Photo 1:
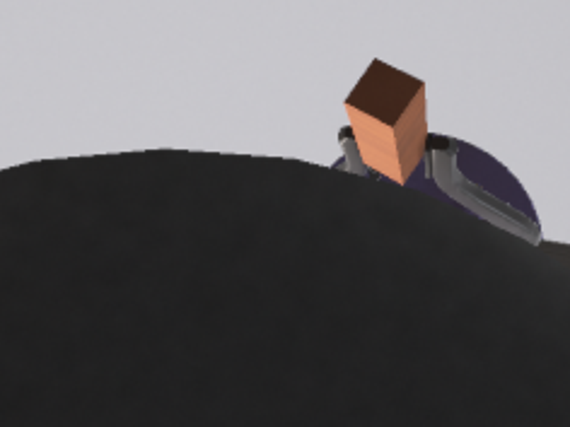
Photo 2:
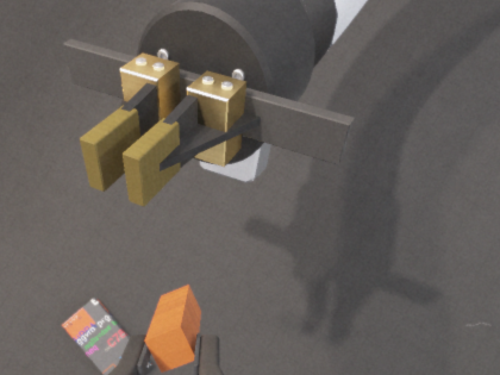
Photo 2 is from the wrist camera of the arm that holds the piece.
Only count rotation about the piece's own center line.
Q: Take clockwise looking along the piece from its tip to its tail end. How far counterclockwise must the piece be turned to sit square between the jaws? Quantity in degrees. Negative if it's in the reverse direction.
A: 23
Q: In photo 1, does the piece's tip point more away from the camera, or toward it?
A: toward
